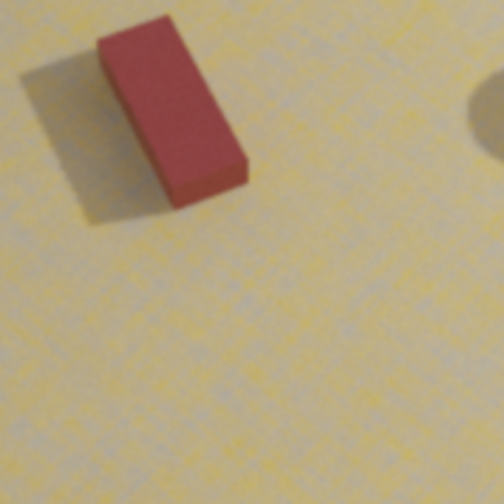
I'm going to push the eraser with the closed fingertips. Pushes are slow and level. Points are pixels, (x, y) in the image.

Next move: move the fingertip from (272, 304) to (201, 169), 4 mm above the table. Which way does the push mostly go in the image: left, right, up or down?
up

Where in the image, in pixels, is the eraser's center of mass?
(171, 110)

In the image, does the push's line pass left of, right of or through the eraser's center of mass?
Through it

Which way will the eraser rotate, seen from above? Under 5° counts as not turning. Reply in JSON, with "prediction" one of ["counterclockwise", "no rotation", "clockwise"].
{"prediction": "no rotation"}
